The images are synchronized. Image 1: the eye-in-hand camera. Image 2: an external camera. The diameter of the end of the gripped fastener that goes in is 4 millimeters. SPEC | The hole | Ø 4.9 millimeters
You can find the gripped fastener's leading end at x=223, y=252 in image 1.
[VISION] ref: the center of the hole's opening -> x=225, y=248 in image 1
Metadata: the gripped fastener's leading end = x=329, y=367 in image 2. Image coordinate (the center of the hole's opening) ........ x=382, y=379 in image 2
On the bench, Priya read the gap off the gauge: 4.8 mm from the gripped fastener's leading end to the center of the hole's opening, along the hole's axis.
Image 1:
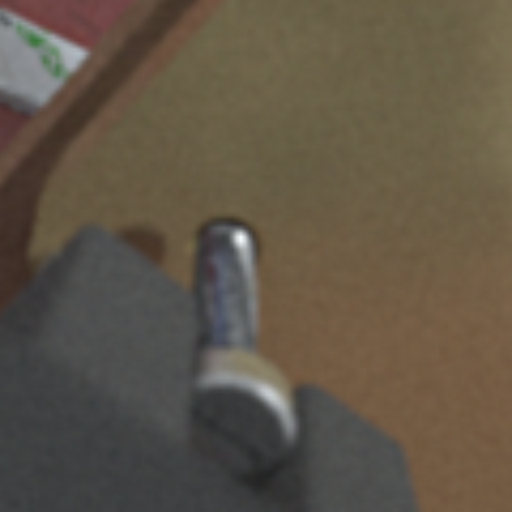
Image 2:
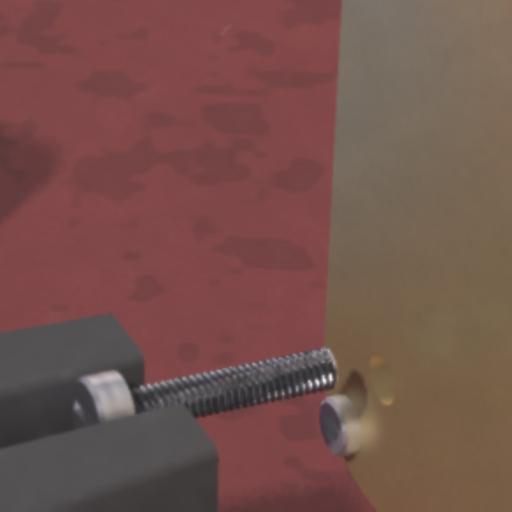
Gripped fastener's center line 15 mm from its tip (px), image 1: x=223, y=359
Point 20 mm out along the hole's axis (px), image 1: x=221, y=396
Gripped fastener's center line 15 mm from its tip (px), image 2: x=179, y=400
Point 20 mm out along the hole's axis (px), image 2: x=183, y=427
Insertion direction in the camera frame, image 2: [0.89, -0.16, 0.42]
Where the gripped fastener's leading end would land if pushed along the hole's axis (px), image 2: x=376, y=356
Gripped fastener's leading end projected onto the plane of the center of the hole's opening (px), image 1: x=224, y=221
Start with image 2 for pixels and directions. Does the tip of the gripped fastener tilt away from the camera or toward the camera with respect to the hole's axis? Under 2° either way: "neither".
neither
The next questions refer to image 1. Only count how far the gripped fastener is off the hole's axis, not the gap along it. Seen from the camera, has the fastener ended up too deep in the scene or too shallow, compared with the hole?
Too shallow
